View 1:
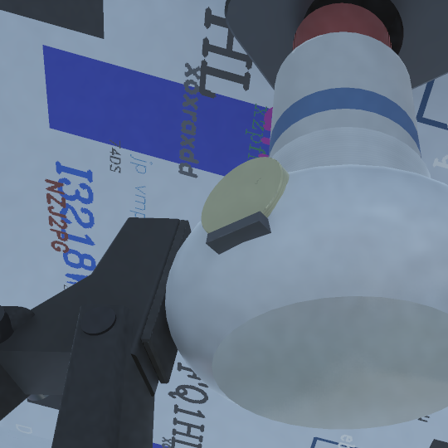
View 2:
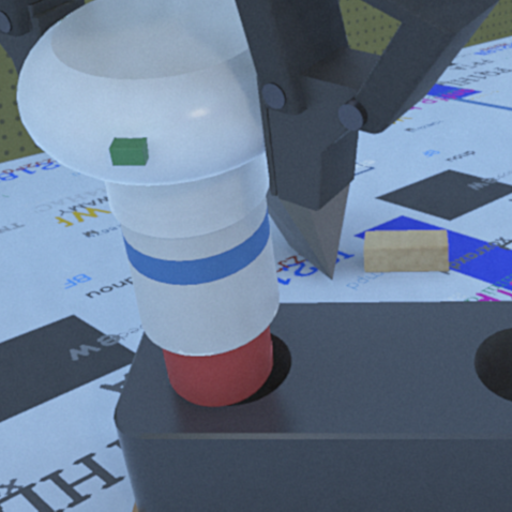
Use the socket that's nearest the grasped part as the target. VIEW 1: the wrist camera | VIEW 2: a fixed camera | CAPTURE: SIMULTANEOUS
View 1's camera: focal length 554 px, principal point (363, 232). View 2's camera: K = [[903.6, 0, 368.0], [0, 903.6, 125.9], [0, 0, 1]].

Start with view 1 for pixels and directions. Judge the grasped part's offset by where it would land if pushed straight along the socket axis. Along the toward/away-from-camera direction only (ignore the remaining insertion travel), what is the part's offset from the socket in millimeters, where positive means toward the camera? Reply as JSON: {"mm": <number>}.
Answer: {"mm": -3.3}
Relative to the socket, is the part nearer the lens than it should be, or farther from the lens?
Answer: Farther
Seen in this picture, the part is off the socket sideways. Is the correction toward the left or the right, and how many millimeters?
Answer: Toward the right, 2.6 mm
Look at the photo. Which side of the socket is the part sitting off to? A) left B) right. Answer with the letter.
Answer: A
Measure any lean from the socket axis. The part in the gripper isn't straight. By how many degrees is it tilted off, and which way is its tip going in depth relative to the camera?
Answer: 2°, tip toward the camera
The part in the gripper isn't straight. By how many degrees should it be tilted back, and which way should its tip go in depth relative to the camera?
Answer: 2°, tip away from the camera
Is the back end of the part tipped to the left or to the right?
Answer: right
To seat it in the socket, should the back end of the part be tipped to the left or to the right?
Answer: left
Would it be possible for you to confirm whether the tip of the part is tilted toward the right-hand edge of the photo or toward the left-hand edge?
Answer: It is tilted toward the left-hand edge.
